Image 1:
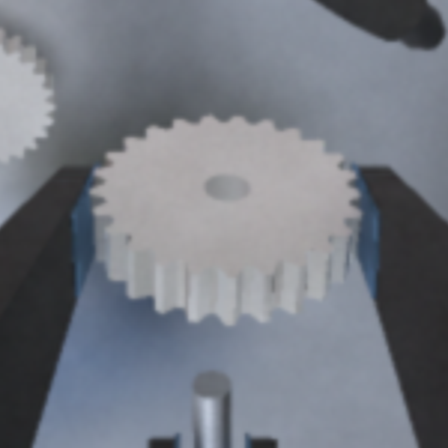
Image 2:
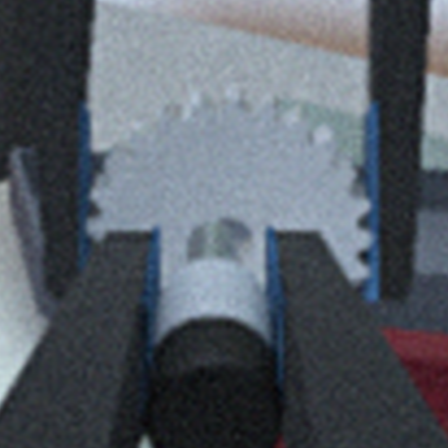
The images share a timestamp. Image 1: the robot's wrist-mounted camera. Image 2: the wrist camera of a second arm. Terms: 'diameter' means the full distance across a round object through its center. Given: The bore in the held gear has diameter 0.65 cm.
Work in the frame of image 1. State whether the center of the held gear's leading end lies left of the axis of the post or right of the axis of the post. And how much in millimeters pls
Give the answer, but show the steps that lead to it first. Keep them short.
Leading end at x=225, y=233, post at x=211, y=384
Gap along the axis ≈ 24.6 mm
Pushed straight on, it lands at x=224, y=355
Its miss has a component of 13.0 px right
Scale that way ≈ 6.36 px/mm
Offset = 13.0 / 6.36 = 2.0 mm
Answer: 2.0 mm right
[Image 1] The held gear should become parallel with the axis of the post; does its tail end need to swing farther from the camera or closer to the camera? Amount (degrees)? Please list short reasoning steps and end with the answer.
If it were straight, the held gear would be seen about 53° from end-on
It's seen about 52° from end-on
Its tail end leans 53 - 52 = 1° closer to the camera, so its leading end points farther from the camera
Answer: 1 degree farther
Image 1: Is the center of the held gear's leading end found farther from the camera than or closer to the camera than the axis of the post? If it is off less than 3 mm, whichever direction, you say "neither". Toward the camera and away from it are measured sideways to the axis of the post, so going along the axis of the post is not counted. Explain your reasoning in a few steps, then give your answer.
Image 1: leading end at x=225, y=233, post at x=211, y=384
Image 2: leading end at x=228, y=241, post at x=213, y=246
Let g be the gap along the axis, d the offset away from image 1's camera, and s the offset to the right in image 1
s ≈ 2.0 mm
In image 1 it looks 21.7 mm out along the axis: 0.69 g + 0.72 d - 0.01 s = 21.7
In image 2 it looks 0.7 mm out along the axis: 0.28 g - 0.96 d - 0.01 s = 0.7
Solving: g = 24.7 mm, d = 6.5 mm
Answer: farther
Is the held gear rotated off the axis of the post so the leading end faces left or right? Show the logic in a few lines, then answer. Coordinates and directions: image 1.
Leading end at x=225, y=233
10 mm back along its center line: x=227, y=177
If it were straight, that would be at x=225, y=176
The difference has a component of 2.4 px right
At about 7.17 px/mm, that's 2.4 / 7.17 = 0.3 mm
Its tail end leans asin(0.3 / 10) = 2° that way, so its leading end points left
Answer: left
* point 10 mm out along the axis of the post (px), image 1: x=211, y=337
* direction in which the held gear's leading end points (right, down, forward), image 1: [-0.03, 0.80, 0.60]
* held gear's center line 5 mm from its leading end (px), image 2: x=229, y=231
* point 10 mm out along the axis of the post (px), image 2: x=213, y=224
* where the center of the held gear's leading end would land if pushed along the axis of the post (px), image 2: x=230, y=299
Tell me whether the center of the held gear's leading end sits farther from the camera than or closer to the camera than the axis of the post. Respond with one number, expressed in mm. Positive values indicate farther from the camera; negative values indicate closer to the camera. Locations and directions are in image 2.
+6.4
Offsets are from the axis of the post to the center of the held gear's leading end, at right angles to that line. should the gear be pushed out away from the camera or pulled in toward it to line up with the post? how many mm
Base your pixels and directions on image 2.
pulled in toward the camera, 6.4 mm
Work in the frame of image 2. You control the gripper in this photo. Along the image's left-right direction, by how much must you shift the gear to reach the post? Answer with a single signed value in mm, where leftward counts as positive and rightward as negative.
+1.9 mm
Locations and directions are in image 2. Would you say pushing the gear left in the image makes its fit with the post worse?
No
